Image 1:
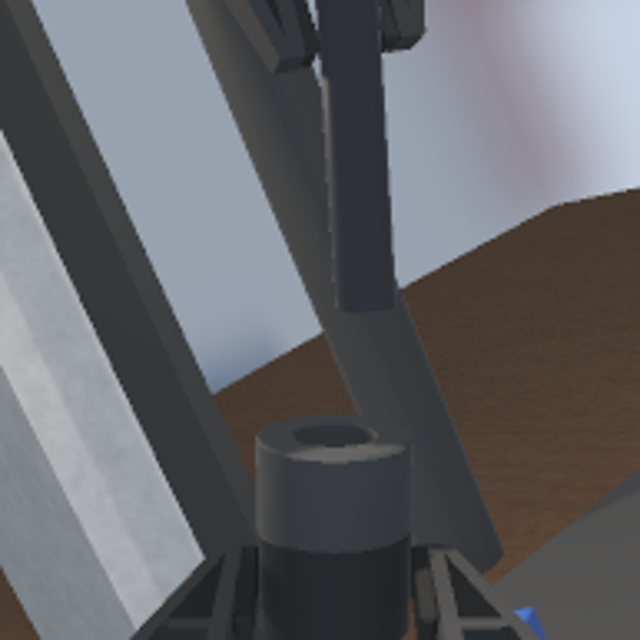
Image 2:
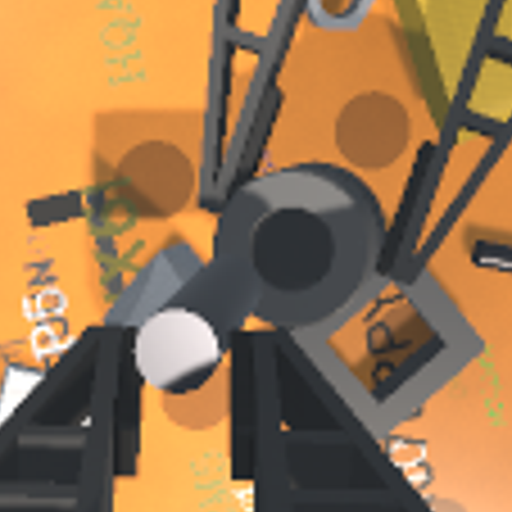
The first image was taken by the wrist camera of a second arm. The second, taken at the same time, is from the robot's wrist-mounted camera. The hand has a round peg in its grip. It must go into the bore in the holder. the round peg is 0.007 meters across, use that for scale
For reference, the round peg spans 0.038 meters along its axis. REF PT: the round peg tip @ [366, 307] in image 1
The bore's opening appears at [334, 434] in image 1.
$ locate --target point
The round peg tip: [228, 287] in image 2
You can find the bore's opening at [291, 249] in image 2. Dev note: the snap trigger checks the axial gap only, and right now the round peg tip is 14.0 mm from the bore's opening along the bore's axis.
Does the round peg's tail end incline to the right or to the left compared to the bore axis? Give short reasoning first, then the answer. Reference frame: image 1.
Tip at [366, 307]
30 mm back along its center line: [349, 45]
If it were straight, that would be at [367, 44]
The difference has a component of 17.6 px to the left
At about 9.05 px/mm, that's 17.6 / 9.05 = 1.9 mm
Its tail end leans asin(1.9 / 30) = 4° that way, so its tip points to the right
Answer: Left
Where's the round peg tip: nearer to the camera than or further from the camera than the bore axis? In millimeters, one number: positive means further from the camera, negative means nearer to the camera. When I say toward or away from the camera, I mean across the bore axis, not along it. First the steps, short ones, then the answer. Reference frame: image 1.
Tip at [366, 307], bore at [334, 434]
Gap along the axis ≈ 14.0 mm
Pushed straight in, it lands at [365, 424]
Its miss has a component of 10.4 px further from the camera
Scale that way ≈ 2.39 px/mm
Offset = 10.4 / 2.39 = 4.4 mm
Answer: +4.4
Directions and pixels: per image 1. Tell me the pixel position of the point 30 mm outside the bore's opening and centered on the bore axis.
[334, 170]
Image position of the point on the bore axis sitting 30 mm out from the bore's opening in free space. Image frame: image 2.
[249, 276]
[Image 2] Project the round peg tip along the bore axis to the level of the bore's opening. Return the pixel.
[249, 273]
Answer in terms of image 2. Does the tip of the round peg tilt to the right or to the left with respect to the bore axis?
Left
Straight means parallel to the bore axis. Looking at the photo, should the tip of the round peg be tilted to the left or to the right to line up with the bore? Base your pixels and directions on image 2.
To the right.
